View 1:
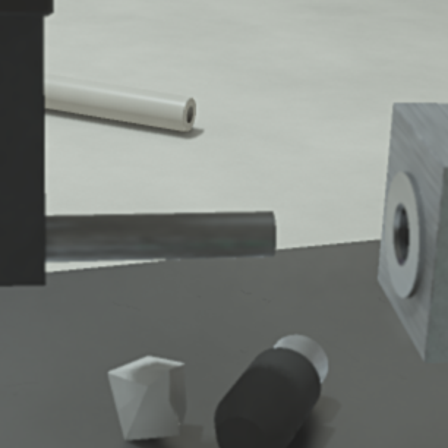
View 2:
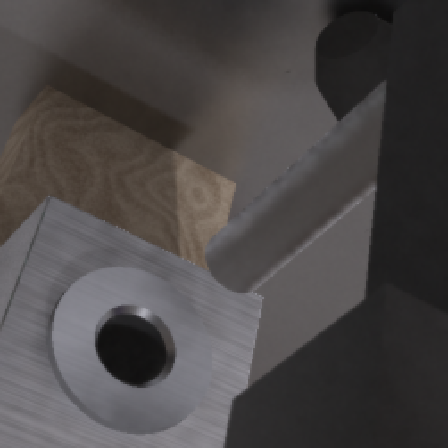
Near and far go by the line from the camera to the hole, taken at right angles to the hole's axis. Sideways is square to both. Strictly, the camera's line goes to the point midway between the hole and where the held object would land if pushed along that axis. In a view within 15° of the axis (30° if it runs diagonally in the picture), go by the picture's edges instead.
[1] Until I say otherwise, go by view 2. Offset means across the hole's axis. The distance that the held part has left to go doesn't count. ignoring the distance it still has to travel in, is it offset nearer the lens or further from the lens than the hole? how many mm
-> nearer the lens, 1 mm

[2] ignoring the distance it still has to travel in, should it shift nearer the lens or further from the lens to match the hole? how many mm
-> further from the lens, 1 mm
